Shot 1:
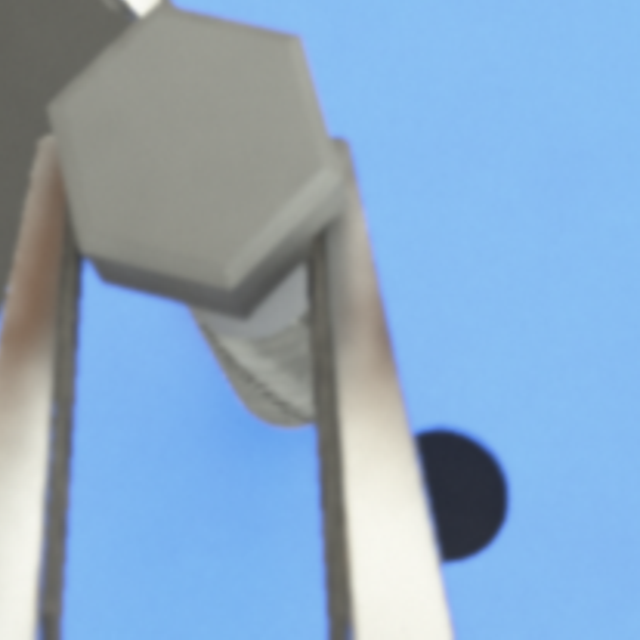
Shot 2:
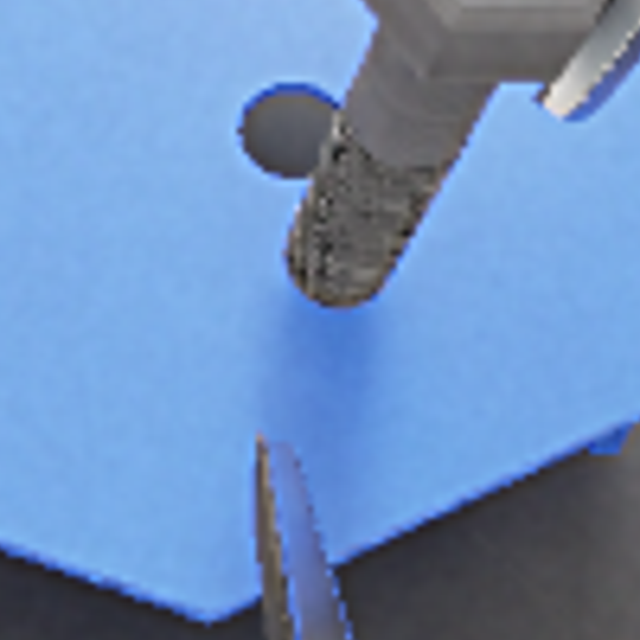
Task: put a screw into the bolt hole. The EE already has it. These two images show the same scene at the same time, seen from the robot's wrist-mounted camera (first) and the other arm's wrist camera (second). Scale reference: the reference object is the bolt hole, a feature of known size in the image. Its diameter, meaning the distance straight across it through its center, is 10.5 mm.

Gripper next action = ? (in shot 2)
Tilt the screw's tail end 6° to the left and 4° further from the camera, pivoting on its tip. Shift the screw 5.4 mm to the left and 13.8 mm further from the camera. Then guide it straight in.
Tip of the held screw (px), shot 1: [291, 368]
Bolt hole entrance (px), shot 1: [442, 493]
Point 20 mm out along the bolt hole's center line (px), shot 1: [467, 441]
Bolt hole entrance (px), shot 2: [294, 130]
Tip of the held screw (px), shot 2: [336, 259]
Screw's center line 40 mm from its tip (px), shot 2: [437, 54]
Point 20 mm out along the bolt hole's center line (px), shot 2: [309, 13]
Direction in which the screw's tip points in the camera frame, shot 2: [-0.06, 0.44, 0.90]
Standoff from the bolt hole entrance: 2.3 mm
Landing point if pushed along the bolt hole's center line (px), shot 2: [333, 271]
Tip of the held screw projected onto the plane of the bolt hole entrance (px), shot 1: [290, 374]
